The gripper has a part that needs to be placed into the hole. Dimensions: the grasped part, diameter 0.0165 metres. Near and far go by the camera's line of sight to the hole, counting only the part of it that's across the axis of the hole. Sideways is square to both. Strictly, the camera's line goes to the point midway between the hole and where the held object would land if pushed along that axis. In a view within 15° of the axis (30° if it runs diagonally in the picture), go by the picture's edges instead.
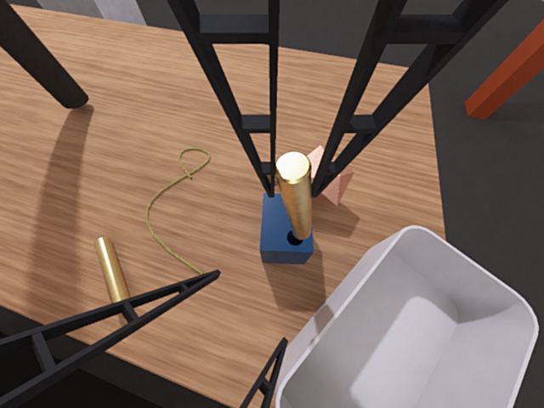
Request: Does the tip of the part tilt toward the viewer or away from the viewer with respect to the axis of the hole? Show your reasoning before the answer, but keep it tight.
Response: Tip at (301, 230)
50 mm back along its center line: (298, 208)
If it were straight, that would be at (312, 204)
The difference has a component of 8.0 px toward the viewer
At about 1.35 px/mm, that's 8.0 / 1.35 = 5.9 mm
Its back end leans asin(5.9 / 50) = 7° that way, so its tip points away from the viewer
So: Away

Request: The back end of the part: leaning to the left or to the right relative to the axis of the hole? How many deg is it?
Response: Left, 8°
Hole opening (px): (295, 237)
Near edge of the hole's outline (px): (292, 245)
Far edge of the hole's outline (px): (297, 230)
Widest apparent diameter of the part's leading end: 16 px
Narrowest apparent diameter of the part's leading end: 15 px
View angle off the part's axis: 17°

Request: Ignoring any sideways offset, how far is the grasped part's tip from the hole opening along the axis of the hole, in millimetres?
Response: Unclear from this far: about 20 to 41 mm. A closer look would help.
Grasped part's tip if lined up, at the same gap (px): (298, 228)
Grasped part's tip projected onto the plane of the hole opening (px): (298, 239)
